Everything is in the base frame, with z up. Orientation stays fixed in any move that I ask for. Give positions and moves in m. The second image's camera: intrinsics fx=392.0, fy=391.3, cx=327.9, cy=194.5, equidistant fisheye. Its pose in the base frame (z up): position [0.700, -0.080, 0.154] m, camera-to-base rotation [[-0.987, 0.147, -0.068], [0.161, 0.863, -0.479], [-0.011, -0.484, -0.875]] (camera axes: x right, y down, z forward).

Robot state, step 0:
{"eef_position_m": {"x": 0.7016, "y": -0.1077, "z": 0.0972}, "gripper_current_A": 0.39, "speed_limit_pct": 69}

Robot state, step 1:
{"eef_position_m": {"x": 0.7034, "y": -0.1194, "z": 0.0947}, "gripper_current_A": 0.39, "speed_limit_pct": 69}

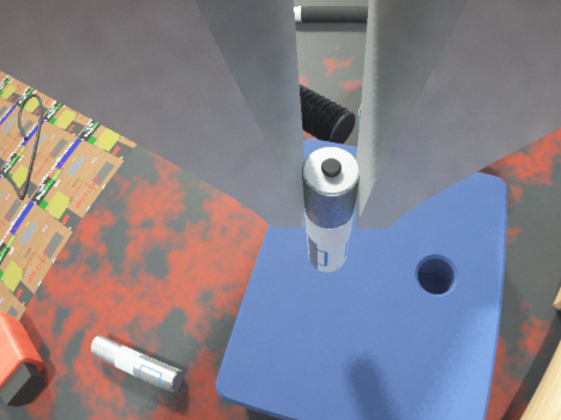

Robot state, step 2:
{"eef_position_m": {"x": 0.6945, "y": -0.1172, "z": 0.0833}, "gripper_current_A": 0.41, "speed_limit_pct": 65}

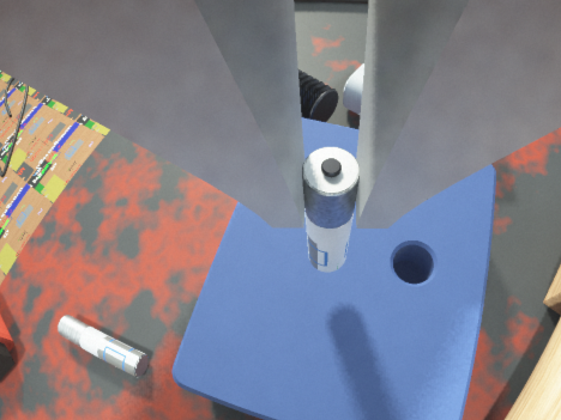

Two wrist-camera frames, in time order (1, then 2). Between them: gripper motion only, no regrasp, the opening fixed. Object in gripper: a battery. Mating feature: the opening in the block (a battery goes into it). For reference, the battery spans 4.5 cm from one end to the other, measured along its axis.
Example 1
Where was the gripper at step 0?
{"x": 0.7016, "y": -0.1077, "z": 0.0972}
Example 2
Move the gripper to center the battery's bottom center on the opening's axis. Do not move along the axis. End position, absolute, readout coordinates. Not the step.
{"x": 0.6674, "y": -0.1145, "z": 0.0833}
